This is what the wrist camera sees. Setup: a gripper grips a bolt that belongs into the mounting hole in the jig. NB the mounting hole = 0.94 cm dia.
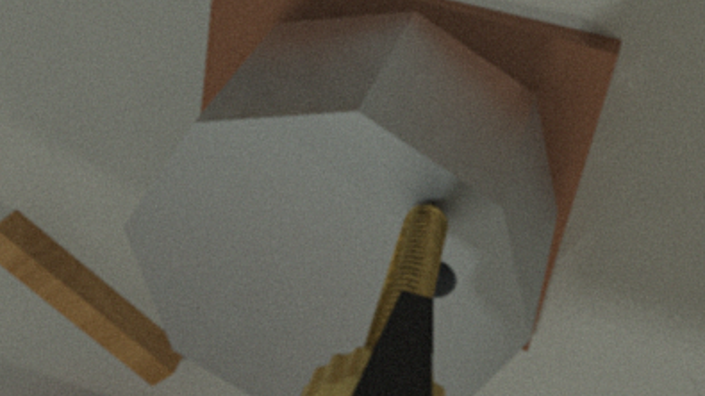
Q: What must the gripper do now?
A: Tilt the bolt's back end 3° to the left and 11° further from the camera, pivoting on its tip. Shift the bolt 4 mm to the right and 13 mm further from the camera. Then slide it straight in.

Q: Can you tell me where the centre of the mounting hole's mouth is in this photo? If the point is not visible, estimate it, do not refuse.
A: [431, 277]

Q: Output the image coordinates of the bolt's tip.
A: [426, 223]

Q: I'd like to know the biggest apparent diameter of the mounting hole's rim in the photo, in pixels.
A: 52 px

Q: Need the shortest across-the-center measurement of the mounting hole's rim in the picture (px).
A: 39 px

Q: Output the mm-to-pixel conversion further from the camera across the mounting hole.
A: 4.2

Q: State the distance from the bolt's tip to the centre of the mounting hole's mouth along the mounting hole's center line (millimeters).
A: 2 mm

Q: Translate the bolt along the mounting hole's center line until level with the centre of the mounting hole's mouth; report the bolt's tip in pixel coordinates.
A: [428, 217]
